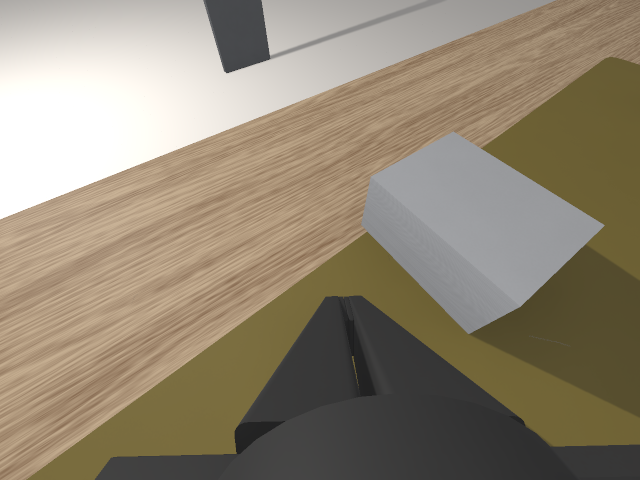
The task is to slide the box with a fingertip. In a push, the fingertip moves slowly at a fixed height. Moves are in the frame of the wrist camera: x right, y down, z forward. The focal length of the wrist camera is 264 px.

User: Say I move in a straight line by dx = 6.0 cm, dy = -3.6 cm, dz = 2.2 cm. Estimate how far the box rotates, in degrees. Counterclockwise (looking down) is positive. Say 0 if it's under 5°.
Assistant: 0
